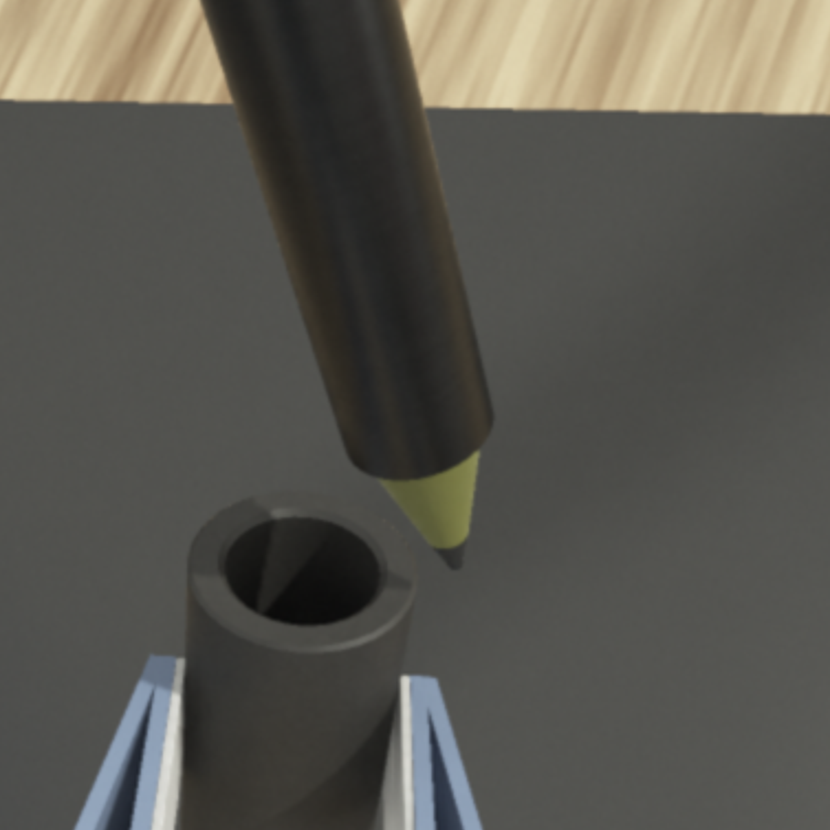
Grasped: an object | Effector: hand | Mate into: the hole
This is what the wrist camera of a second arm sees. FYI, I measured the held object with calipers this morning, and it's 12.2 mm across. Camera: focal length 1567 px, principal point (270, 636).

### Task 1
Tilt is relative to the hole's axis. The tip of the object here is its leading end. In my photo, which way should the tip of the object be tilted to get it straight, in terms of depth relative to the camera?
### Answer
Toward the camera
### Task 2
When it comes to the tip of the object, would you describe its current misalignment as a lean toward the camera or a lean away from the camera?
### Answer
Away
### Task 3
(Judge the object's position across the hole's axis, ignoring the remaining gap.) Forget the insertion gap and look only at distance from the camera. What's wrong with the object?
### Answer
Too close to the camera.
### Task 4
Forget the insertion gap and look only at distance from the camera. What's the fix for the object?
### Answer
Move it away from the camera.
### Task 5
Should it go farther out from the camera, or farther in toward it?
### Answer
Farther out from the camera, 2.0 mm.
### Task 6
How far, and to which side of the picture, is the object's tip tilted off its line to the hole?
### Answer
19° to the right
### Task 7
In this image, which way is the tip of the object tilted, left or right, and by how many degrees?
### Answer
Right, 19 degrees
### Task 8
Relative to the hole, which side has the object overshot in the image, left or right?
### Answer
Right
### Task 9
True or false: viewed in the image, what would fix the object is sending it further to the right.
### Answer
False
